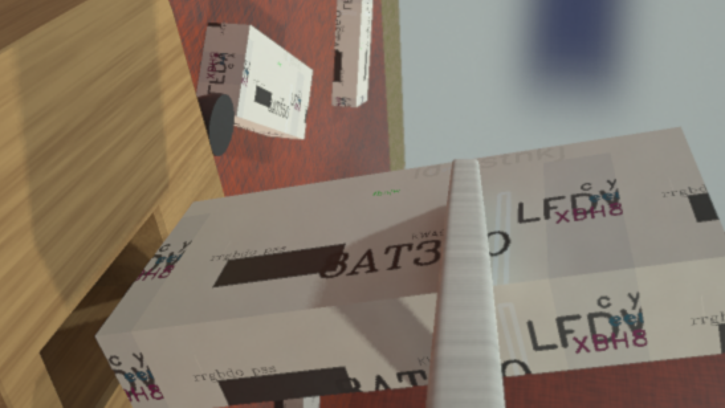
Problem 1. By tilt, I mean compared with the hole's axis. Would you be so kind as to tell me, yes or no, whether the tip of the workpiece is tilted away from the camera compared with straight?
Yes
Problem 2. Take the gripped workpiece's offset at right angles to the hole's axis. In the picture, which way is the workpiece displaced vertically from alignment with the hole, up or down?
Up
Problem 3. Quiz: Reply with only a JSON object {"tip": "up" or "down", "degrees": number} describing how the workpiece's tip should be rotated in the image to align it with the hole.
{"tip": "up", "degrees": 5}
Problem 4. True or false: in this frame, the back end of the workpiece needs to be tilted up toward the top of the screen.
False
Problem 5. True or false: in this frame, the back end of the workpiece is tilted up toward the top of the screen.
True
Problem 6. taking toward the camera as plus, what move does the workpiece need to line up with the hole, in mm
-2 mm
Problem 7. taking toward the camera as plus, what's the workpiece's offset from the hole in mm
+2 mm
